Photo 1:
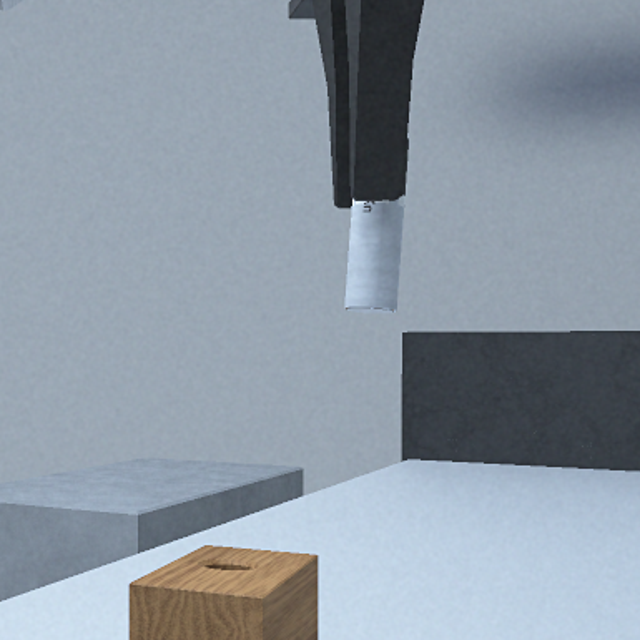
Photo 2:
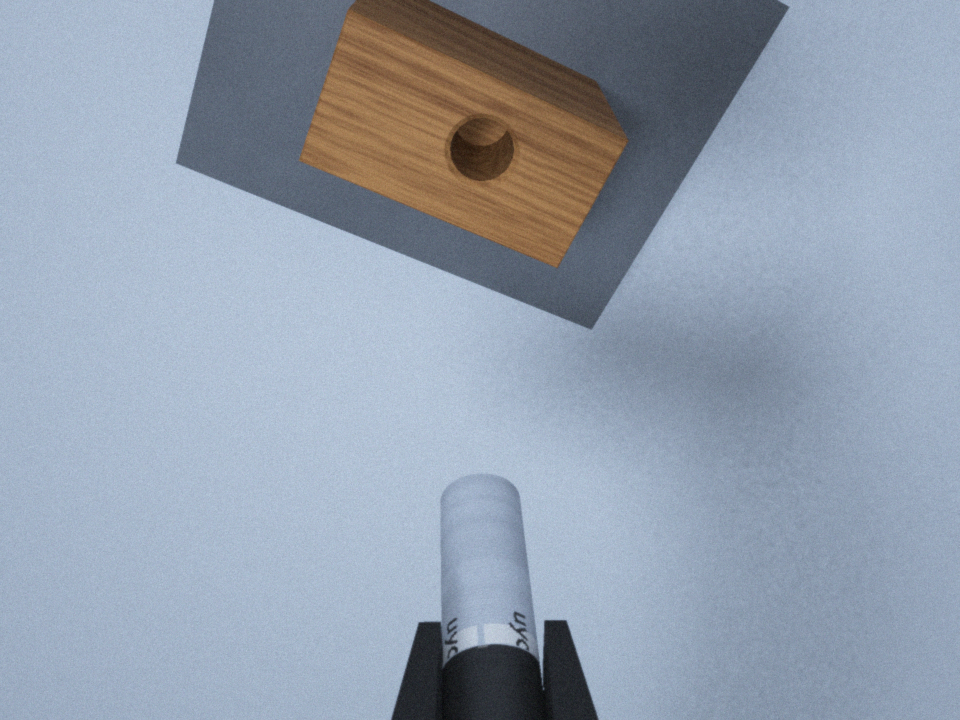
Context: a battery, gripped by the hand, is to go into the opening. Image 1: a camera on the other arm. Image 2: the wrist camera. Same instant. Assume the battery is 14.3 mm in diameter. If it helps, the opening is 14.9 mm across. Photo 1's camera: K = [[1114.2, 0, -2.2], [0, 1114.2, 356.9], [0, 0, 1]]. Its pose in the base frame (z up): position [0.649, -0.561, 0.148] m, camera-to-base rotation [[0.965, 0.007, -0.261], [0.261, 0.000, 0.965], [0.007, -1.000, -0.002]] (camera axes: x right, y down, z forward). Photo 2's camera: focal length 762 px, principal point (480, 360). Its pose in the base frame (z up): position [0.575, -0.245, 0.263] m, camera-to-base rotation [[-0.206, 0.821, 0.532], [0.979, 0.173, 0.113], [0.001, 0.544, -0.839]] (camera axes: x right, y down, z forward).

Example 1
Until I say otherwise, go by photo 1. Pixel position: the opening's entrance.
(228, 564)
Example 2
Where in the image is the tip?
(370, 311)
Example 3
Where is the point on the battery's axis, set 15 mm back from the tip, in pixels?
(374, 259)
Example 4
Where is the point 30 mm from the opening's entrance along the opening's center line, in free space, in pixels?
(229, 460)
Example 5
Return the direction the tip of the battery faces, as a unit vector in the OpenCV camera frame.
[-0.09, 1.00, -0.04]
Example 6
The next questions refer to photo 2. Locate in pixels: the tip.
(480, 499)
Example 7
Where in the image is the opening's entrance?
(482, 151)
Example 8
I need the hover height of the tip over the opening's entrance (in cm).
7.4 cm
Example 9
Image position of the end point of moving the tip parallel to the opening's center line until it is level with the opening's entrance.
(479, 302)
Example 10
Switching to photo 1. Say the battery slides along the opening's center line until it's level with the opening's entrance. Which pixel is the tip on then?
(368, 567)
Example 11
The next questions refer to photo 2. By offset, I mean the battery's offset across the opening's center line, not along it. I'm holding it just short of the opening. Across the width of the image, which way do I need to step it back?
To the right.
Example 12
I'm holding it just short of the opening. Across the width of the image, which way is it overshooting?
To the left.
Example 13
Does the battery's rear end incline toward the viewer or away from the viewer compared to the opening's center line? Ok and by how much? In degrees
Away, 4.4 degrees
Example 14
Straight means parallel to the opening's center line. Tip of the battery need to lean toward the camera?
No
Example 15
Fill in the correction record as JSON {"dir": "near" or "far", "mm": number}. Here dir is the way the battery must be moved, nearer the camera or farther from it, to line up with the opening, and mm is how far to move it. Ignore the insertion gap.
{"dir": "near", "mm": 40}
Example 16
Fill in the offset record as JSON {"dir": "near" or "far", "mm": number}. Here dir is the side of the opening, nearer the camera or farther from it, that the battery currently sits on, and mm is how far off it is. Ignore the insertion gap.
{"dir": "far", "mm": 40}
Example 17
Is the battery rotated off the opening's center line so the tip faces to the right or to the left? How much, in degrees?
Left, 2.7 degrees
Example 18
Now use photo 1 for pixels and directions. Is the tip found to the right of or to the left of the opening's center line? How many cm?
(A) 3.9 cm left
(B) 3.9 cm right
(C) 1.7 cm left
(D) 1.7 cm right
B
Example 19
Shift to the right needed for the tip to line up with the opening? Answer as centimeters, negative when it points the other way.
-3.9
